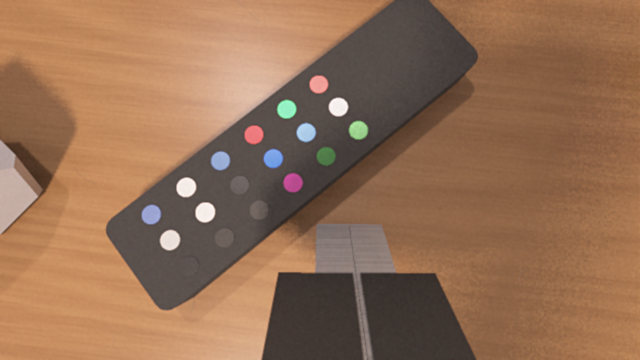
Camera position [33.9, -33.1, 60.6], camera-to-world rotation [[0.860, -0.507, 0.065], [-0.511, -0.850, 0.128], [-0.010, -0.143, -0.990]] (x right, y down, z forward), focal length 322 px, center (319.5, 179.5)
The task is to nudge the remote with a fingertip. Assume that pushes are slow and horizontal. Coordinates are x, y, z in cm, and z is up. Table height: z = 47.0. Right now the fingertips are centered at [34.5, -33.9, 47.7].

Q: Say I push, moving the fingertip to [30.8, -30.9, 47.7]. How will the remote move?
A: It slides, and turns clockwise by about 15° (seen from above).

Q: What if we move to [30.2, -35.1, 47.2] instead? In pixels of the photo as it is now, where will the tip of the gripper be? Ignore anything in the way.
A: [270, 317]
